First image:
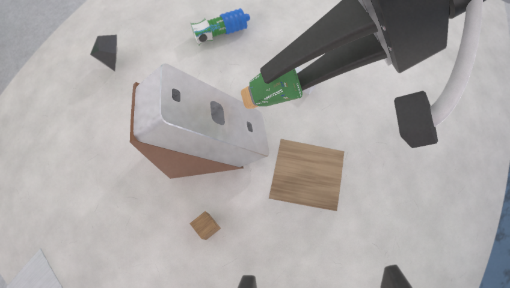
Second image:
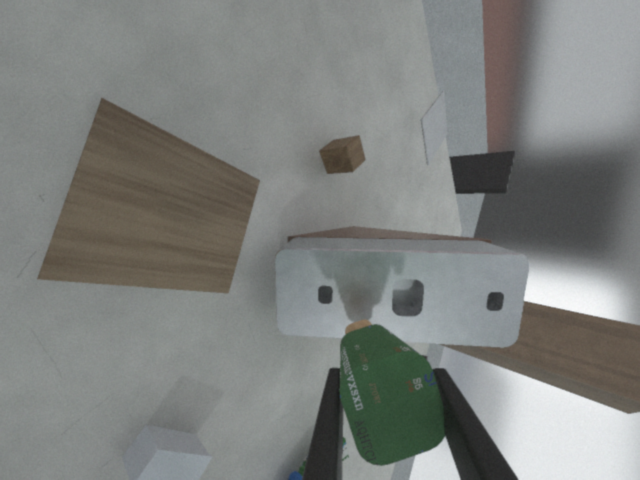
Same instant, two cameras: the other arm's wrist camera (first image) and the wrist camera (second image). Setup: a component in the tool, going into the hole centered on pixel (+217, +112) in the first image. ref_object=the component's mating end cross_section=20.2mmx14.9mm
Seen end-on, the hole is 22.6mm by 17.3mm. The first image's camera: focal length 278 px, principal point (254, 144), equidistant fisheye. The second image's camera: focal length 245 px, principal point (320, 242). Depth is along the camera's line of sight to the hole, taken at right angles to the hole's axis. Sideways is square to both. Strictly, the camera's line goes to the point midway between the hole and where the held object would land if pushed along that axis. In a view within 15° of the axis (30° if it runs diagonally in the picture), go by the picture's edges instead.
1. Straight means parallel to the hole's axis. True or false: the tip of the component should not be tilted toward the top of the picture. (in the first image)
True

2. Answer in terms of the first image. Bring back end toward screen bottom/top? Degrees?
Toward screen top, 2°

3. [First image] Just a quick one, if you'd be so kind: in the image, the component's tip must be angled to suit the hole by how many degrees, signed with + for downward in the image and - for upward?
+2°

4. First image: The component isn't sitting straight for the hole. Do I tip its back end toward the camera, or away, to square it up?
Away

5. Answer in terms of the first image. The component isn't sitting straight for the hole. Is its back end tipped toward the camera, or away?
Toward

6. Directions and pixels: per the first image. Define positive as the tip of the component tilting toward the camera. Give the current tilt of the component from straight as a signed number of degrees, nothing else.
-11

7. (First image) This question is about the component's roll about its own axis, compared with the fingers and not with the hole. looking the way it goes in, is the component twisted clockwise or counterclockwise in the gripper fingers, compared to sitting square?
counterclockwise

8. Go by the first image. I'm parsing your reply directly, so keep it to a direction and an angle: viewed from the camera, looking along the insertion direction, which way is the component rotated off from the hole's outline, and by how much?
counterclockwise 18°

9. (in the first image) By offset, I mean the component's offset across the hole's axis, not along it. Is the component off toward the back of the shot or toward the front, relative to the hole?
Toward the back

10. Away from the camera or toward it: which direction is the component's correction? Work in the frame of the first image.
Toward the camera.
